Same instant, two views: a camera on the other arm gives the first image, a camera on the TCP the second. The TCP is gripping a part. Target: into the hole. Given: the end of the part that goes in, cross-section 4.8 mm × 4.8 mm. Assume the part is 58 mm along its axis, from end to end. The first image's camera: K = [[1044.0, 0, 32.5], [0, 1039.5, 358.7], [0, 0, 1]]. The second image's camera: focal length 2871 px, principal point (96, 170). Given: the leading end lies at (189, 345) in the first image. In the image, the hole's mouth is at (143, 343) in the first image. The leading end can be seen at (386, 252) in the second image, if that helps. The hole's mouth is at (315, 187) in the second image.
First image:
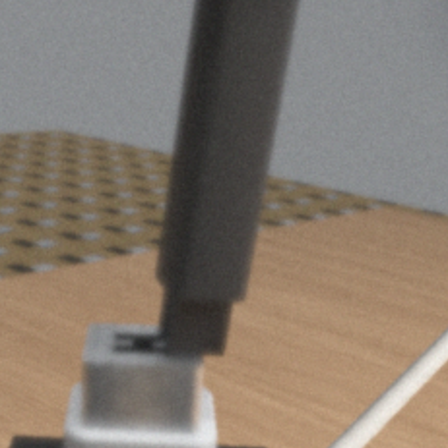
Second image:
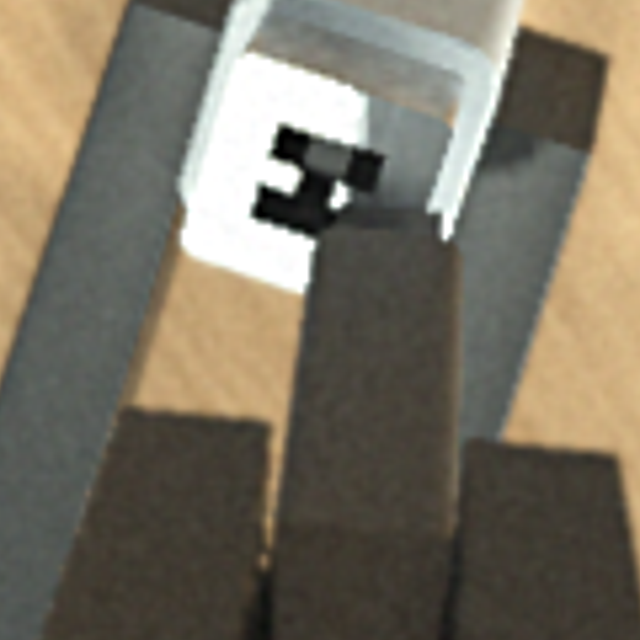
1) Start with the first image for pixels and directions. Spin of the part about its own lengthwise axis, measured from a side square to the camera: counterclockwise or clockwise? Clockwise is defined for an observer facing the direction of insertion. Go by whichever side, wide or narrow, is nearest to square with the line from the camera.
Counterclockwise
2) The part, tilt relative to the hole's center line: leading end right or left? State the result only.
Left
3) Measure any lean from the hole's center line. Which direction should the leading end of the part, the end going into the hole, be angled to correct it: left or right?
right
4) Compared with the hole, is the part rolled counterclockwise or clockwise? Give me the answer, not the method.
Counterclockwise
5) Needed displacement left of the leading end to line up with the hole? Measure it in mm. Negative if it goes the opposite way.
4.1
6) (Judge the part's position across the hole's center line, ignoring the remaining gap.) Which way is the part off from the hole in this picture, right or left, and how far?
Right, 4.1 mm
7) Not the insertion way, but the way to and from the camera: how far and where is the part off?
1.6 mm too close to the camera
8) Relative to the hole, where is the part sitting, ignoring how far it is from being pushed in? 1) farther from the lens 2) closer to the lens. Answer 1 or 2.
2
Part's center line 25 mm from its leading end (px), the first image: (237, 52)
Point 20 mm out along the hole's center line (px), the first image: (152, 119)
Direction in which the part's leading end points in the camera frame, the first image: [-0.10, 0.93, 0.37]
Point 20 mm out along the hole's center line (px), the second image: (242, 371)
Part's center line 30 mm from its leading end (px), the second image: (358, 594)
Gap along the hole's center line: 0.7 mm
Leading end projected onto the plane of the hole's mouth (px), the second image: (388, 247)
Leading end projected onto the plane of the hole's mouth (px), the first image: (189, 352)
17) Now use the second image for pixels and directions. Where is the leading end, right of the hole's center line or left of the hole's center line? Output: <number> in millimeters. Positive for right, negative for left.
4.1
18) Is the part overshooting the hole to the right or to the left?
right
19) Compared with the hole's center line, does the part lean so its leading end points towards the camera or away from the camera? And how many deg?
0.0 deg
